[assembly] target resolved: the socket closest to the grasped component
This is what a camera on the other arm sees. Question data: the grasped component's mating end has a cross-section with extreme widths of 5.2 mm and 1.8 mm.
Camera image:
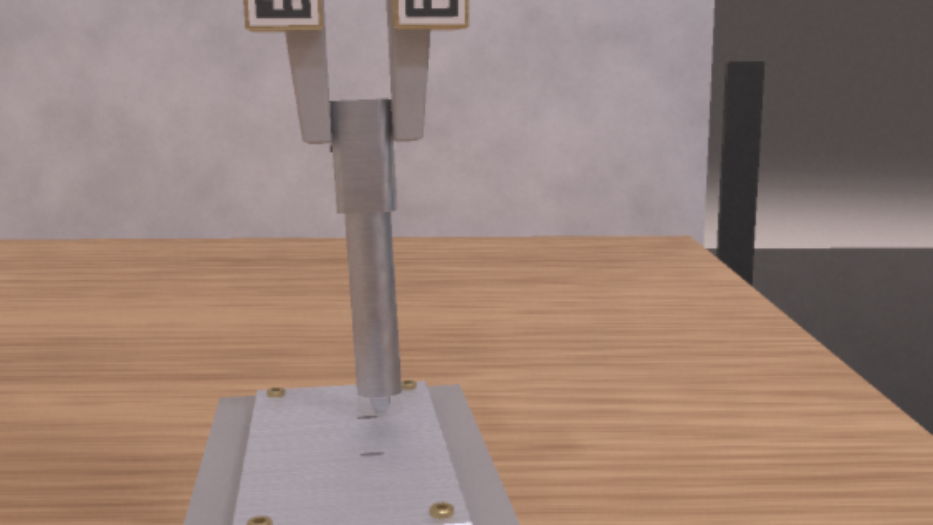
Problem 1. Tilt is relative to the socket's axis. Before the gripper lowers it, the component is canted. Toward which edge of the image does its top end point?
Left

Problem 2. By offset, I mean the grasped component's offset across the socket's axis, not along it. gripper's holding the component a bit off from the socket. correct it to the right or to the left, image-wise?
to the left

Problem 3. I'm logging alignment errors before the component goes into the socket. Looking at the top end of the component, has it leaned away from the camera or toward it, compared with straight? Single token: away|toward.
away

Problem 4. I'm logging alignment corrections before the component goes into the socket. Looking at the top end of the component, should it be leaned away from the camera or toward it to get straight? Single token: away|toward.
toward

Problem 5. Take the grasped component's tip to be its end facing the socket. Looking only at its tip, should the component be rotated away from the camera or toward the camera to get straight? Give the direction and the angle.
Away from the camera, 4°
